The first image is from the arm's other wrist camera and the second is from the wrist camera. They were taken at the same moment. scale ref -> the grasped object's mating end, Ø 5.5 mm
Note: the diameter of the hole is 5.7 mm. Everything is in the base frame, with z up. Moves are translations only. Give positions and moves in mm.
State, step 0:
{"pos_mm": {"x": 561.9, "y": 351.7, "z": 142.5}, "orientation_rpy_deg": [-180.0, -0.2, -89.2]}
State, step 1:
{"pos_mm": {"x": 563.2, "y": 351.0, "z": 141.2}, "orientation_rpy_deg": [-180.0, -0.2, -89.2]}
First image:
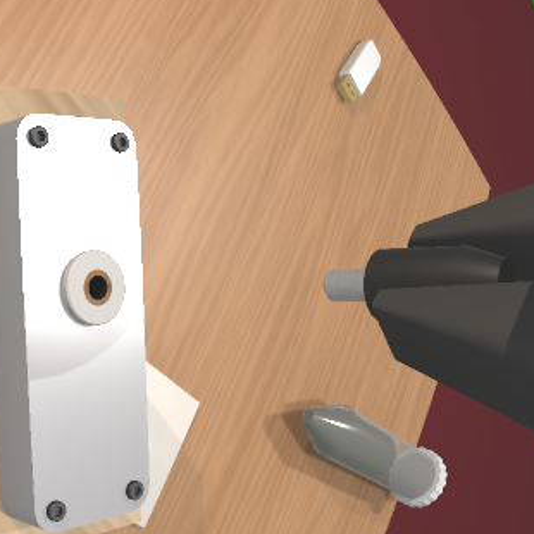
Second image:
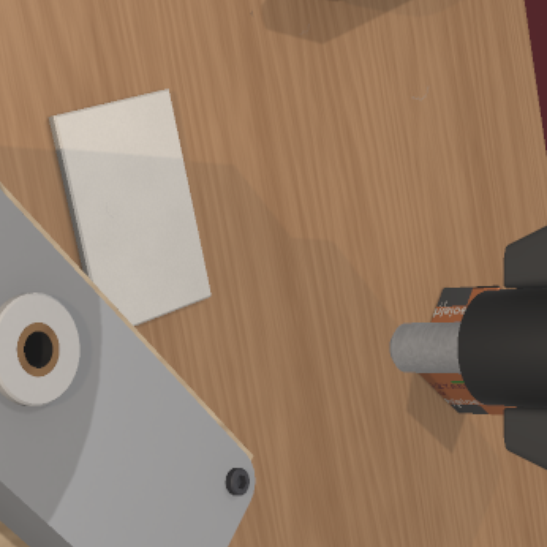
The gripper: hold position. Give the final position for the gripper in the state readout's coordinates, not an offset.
{"x": 563.2, "y": 351.0, "z": 141.2}

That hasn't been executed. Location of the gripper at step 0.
{"x": 561.9, "y": 351.7, "z": 142.5}

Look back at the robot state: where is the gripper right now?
{"x": 563.2, "y": 351.0, "z": 141.2}
